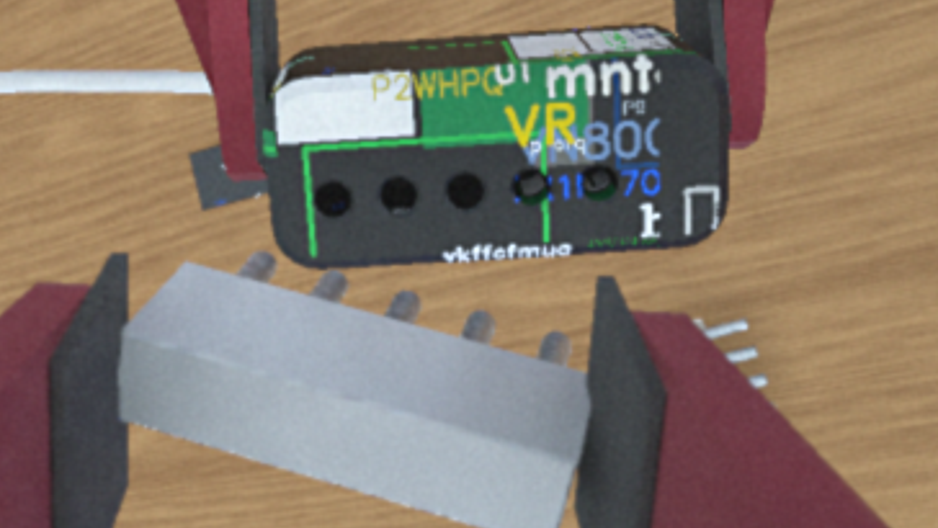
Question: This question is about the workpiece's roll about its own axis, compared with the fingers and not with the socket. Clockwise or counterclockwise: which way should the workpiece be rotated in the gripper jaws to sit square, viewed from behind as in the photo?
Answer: Counterclockwise
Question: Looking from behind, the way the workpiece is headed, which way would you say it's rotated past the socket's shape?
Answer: Clockwise.
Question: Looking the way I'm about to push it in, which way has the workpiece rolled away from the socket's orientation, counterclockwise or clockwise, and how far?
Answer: Clockwise, 15°.
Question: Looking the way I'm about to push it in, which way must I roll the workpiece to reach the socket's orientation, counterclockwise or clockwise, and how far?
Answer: Counterclockwise, 15°.
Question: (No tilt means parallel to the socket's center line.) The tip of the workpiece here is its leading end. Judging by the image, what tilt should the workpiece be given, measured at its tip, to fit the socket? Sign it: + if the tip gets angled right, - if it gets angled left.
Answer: -13°
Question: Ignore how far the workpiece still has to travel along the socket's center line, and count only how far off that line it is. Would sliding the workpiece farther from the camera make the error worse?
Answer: Yes
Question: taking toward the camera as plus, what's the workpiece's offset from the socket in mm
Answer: -4.7 mm
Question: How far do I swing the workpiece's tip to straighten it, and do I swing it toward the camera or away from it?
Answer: 3°, away from the camera
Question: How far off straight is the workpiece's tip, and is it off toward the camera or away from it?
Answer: 3°, toward the camera
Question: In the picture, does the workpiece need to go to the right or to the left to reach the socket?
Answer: It needs to go to the right.
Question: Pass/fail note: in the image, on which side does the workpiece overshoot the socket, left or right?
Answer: Left
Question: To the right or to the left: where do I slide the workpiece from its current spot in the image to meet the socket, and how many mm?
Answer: To the right, 7.9 mm
